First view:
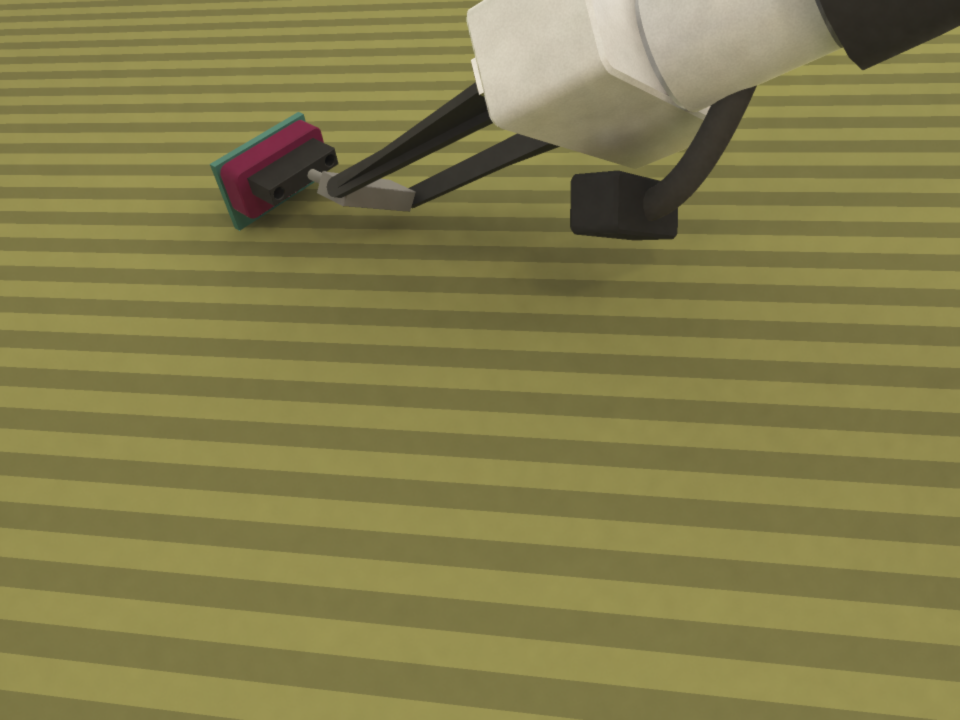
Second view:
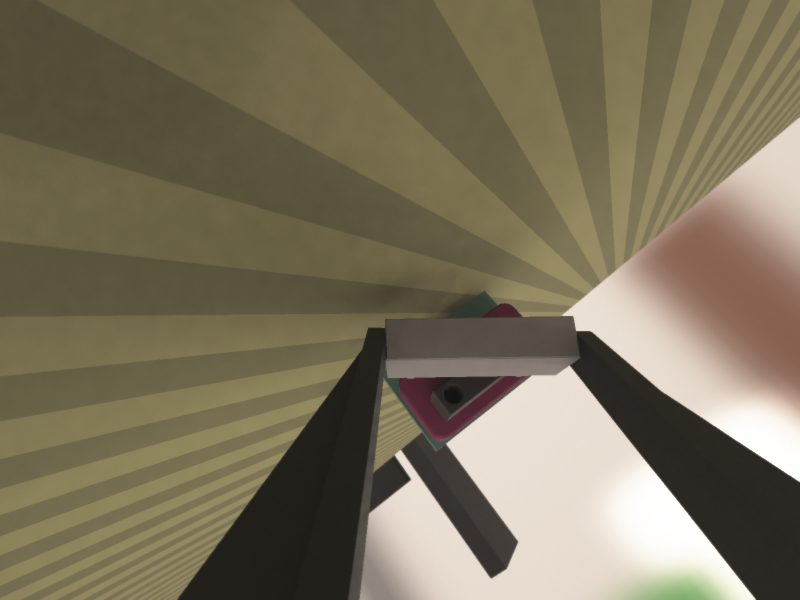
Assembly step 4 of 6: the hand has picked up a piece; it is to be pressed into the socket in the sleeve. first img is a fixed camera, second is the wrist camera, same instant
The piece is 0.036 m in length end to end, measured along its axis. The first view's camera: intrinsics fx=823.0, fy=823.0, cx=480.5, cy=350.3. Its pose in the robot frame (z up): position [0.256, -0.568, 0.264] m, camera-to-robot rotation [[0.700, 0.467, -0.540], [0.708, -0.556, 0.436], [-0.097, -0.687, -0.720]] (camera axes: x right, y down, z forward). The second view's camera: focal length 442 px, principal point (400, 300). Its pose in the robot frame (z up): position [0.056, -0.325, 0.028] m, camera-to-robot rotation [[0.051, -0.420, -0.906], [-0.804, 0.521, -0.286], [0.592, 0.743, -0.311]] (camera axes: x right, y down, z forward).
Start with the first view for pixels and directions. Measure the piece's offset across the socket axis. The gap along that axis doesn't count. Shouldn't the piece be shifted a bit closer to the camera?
Yes
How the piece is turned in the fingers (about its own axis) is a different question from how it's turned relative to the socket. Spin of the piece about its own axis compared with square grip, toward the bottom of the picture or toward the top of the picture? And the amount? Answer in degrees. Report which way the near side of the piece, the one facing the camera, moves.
2° down
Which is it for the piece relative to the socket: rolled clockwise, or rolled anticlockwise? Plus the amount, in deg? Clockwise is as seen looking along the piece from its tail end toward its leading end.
35° clockwise
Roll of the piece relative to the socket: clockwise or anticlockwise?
Clockwise
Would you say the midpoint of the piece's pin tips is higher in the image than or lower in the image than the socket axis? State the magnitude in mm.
7.4 mm higher
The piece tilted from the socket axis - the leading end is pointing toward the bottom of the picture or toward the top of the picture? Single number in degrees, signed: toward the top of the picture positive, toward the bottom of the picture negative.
0
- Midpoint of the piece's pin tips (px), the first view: (336, 177)
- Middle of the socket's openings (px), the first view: (305, 176)
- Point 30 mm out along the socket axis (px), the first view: (341, 194)
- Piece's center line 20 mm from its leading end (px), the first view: (360, 188)
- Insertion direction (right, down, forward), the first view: [-0.75, -0.43, 0.51]
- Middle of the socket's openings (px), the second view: (492, 364)
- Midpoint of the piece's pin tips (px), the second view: (463, 369)
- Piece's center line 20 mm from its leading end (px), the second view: (472, 353)
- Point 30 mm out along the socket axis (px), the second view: (510, 339)
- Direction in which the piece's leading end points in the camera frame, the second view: [0.00, 0.38, 0.92]
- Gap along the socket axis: 10.7 mm
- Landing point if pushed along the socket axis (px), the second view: (460, 376)
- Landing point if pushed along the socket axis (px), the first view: (323, 170)
